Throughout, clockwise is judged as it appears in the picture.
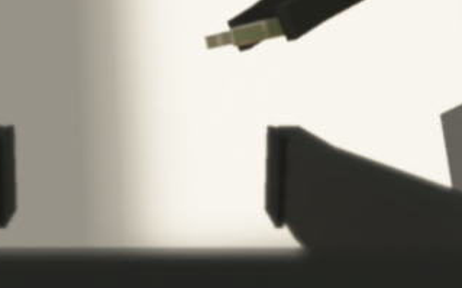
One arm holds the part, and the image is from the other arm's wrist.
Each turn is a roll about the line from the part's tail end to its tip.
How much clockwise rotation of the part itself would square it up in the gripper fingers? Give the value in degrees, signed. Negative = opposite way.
-0.2
